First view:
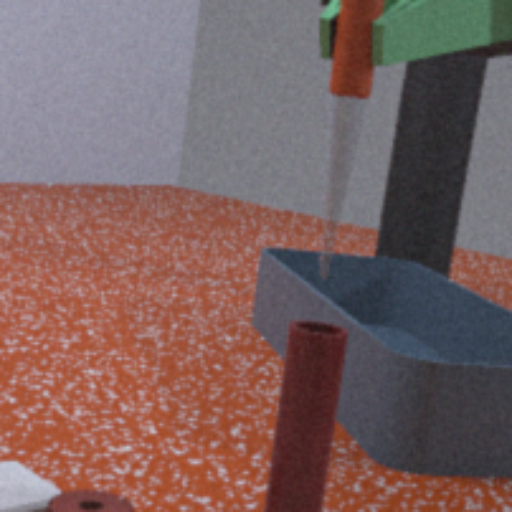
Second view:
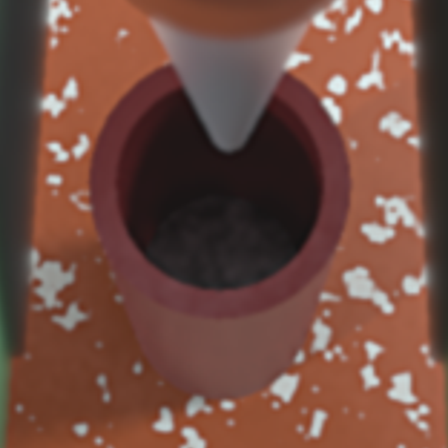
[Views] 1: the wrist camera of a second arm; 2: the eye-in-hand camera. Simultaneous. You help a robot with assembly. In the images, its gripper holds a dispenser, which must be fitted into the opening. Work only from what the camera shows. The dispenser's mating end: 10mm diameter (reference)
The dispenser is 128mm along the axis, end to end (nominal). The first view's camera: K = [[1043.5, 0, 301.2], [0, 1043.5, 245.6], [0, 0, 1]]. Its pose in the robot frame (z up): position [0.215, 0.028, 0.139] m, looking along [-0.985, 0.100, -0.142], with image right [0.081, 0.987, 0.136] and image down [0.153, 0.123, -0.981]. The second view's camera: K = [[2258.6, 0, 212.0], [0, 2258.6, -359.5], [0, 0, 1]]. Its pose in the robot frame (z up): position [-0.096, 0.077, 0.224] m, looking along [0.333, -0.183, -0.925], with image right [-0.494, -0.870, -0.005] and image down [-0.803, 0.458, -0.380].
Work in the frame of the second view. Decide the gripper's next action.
It's lined up and straight, so guide it straight in.
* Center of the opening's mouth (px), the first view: (319, 327)
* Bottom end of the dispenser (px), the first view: (323, 277)
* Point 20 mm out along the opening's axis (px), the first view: (328, 259)
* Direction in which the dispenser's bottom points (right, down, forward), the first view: [-0.14, 0.98, 0.14]
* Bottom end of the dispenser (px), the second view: (229, 133)
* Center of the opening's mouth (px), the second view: (219, 182)
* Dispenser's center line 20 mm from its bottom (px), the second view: (229, 63)
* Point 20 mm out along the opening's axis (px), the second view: (219, 127)
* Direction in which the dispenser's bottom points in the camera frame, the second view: [0.01, 0.38, 0.92]
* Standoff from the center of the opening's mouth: 0.0147 m
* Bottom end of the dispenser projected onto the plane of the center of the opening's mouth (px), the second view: (228, 173)
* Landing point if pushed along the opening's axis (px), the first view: (316, 327)
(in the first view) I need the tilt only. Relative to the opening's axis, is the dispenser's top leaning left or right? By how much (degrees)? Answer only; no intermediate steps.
0 degrees
